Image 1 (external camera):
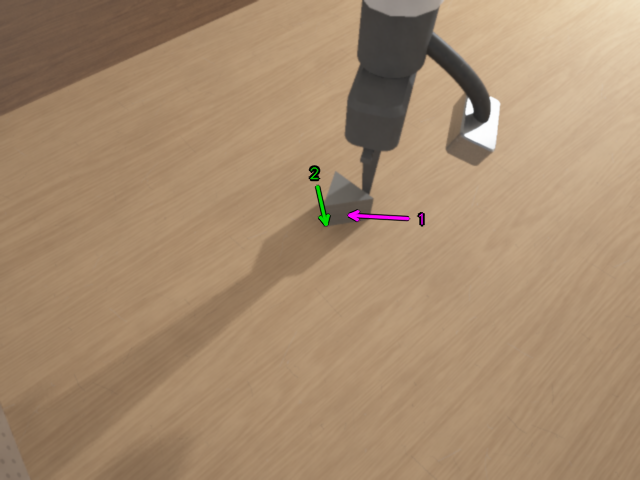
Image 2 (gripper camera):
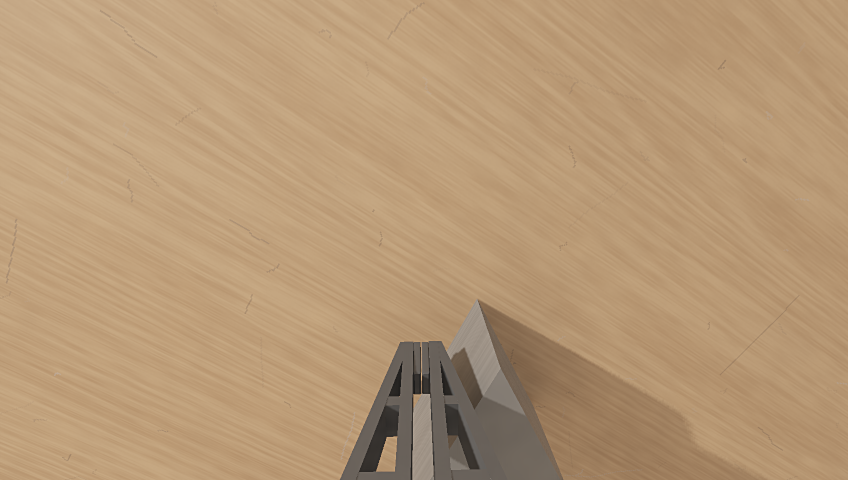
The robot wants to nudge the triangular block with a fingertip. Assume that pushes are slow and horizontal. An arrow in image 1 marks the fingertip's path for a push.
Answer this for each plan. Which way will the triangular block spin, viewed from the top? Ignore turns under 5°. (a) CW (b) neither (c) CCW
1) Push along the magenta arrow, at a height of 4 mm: a
